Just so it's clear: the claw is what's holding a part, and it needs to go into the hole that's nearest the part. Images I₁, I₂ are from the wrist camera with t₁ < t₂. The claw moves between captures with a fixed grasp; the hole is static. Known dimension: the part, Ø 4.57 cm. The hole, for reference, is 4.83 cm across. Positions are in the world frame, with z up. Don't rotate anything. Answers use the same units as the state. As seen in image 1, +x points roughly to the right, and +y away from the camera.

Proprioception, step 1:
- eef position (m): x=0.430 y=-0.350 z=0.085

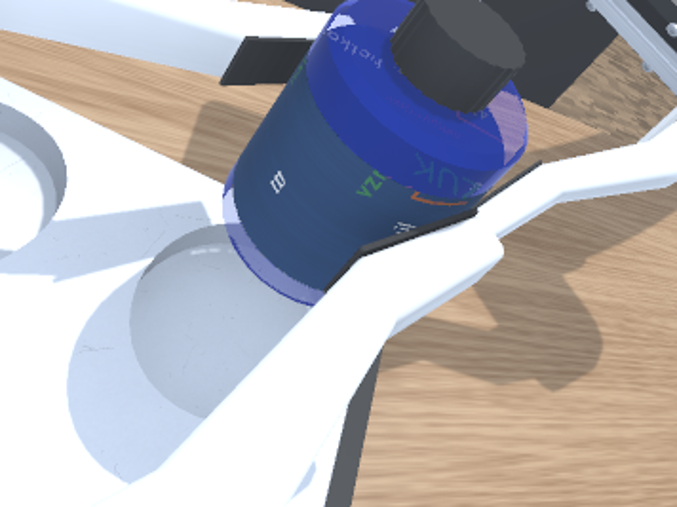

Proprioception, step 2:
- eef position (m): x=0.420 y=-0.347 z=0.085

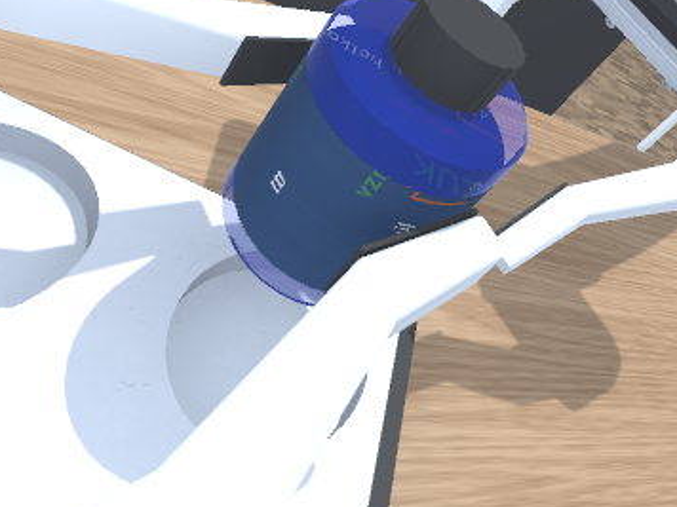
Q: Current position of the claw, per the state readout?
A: x=0.420 y=-0.347 z=0.085

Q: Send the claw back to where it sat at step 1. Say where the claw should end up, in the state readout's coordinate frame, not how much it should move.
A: x=0.430 y=-0.350 z=0.085
